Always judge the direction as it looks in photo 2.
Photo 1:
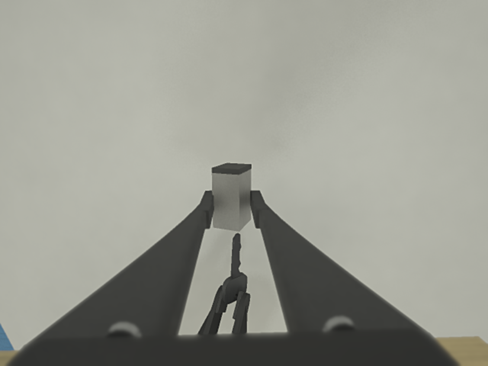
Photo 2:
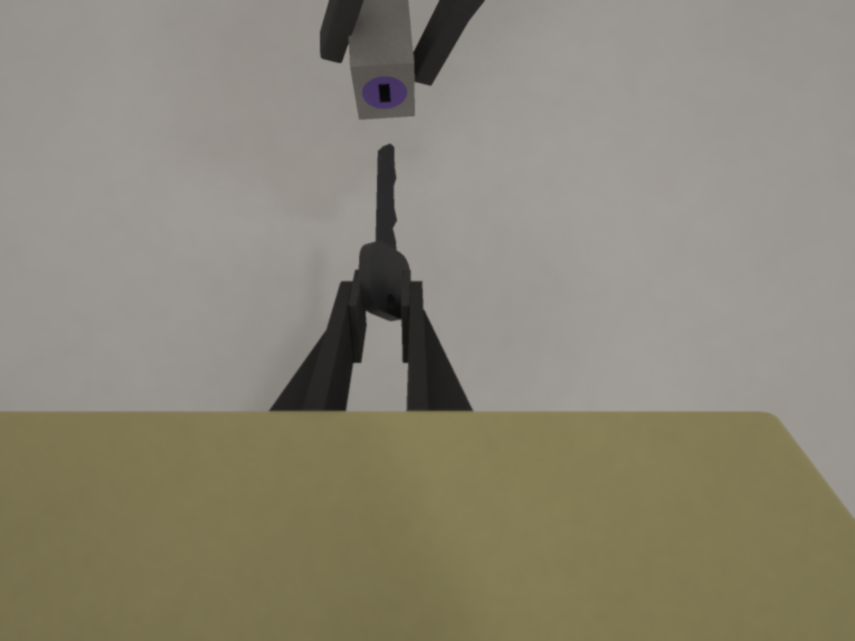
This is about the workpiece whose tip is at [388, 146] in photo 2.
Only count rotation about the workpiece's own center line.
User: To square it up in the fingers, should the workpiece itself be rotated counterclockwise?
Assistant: no
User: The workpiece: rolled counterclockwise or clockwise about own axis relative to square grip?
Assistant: counterclockwise
